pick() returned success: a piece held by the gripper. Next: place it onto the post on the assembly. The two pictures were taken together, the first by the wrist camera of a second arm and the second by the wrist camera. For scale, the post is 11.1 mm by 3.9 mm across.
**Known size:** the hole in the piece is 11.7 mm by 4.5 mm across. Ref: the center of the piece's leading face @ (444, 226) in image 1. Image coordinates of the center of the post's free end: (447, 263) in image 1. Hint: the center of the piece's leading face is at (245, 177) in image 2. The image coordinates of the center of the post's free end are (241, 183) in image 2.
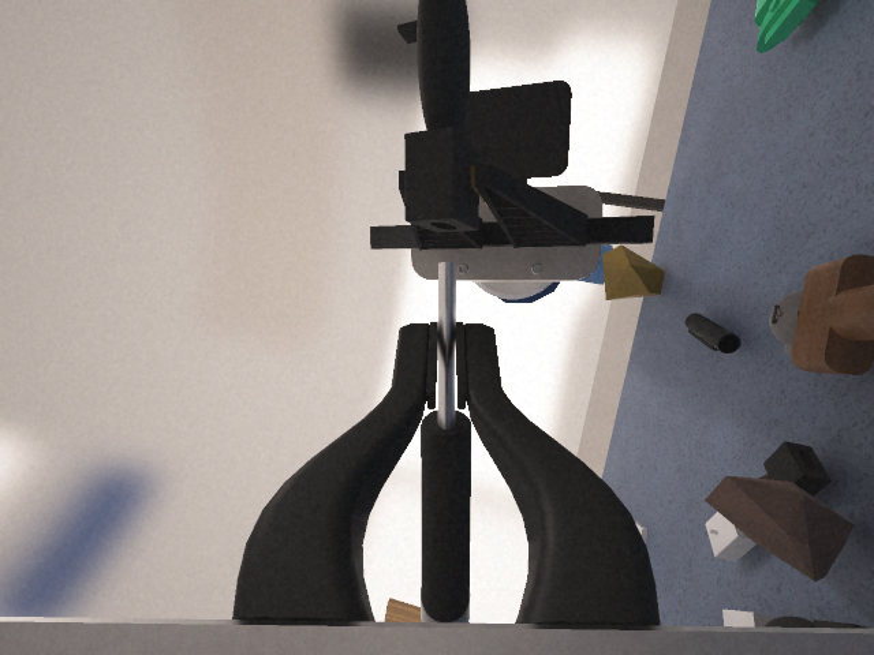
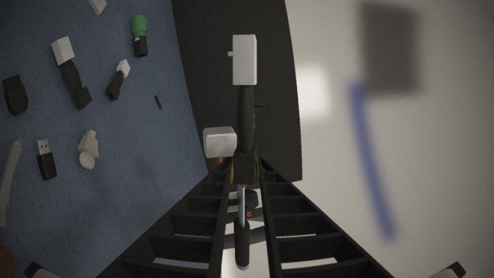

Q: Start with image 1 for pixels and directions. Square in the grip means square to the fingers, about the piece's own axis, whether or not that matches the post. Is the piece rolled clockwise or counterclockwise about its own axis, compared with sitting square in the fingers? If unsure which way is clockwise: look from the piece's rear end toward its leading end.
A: clockwise
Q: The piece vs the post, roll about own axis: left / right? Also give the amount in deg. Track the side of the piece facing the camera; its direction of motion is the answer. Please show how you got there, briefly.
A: Across its leading end, its midline runs from (421, 227) to (467, 225)
Matched to the post, that would run from (419, 226) to (469, 226)
So it's rolled about 21° left
So: 21° left
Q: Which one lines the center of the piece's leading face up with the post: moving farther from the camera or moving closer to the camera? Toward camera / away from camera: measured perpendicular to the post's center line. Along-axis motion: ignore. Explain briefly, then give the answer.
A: Image 1: leading end at (444, 226), post at (447, 263)
Image 2: leading end at (245, 177), post at (241, 183)
Let g be the gap along the axis, d the offset away from image 1's camera, and s the offset to the right in image 1
s ≈ -0.7 mm
In image 1 it looks 8.4 mm out along the axis: 1.0 g - 0.06 d = 8.4
In image 2 it looks 3.9 mm out along the axis: 0.87 g - 0.48 d - 0.12 s = 3.9
Solving: g = 8.9 mm, d = 8.2 mm
So: closer
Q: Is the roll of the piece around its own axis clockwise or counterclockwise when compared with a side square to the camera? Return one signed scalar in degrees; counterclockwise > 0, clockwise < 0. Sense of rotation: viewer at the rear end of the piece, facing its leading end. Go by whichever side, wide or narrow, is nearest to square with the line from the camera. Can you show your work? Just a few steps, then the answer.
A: Across its leading end, its midline runs from (421, 227) to (467, 225)
Square to the camera, that would run from (419, 226) to (469, 226)
So it's rolled about 21° clockwise
So: -21
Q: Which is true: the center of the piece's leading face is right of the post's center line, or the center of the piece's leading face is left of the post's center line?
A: left
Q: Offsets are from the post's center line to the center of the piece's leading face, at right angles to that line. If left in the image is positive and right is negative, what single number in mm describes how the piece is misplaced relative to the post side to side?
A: +0.7 mm
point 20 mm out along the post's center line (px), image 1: (448, 164)
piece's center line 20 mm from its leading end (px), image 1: (444, 133)
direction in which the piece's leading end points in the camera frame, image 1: [0.00, 0.99, 0.13]
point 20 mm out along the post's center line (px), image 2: (240, 154)
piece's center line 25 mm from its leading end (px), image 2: (245, 136)
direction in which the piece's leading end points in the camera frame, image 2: [0.00, 0.94, 0.33]
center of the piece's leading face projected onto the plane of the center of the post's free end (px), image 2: (245, 189)
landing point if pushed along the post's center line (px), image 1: (444, 265)
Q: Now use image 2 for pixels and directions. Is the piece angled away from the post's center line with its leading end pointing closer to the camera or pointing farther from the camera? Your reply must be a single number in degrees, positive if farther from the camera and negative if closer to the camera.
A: 0
